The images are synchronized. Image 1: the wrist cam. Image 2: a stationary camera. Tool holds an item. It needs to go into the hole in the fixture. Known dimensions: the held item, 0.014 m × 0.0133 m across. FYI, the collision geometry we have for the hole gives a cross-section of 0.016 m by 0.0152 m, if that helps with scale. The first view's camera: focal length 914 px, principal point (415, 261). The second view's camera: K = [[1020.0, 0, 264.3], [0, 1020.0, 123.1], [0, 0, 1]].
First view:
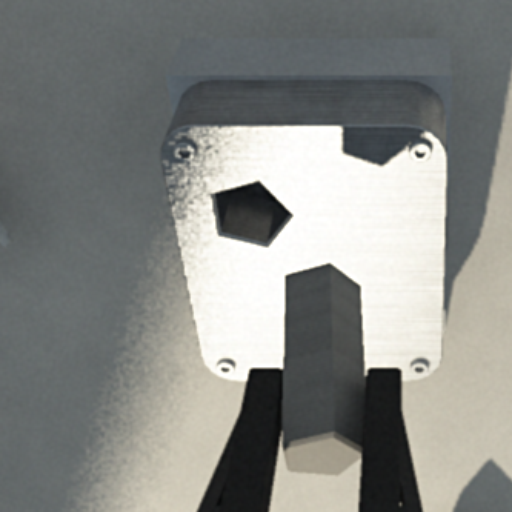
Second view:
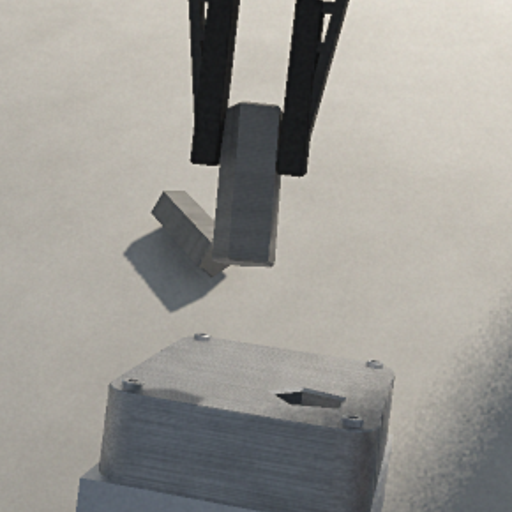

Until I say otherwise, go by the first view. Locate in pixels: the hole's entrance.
(250, 215)
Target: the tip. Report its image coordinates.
(320, 285)
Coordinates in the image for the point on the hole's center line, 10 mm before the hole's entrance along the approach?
(243, 245)
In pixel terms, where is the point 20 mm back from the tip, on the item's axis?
(321, 378)
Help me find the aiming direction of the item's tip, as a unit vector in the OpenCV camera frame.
[-0.08, -0.77, 0.64]
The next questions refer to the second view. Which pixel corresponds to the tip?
(244, 263)
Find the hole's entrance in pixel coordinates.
(309, 397)
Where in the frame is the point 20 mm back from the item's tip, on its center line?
(251, 173)
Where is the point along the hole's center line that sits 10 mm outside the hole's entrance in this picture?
(314, 351)
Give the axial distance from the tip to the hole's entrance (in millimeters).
27
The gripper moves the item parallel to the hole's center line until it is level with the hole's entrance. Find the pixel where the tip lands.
(229, 389)
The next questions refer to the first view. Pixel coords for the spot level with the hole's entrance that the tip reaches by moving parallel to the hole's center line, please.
(330, 198)
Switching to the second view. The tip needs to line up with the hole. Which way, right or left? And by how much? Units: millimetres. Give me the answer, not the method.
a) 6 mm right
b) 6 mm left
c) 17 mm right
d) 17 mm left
c
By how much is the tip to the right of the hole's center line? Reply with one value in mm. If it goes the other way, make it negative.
-17
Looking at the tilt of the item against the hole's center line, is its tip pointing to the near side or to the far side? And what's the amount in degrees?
11° to the near side
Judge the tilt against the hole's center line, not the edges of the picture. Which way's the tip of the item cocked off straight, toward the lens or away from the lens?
Toward
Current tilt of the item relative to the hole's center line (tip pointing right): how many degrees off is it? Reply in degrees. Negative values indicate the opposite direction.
3
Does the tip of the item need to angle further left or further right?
Further left
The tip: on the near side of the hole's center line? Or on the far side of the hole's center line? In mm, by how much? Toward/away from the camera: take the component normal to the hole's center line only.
2 mm to the near side
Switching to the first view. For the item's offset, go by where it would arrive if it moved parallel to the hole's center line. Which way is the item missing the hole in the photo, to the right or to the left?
It's missing it to the right.
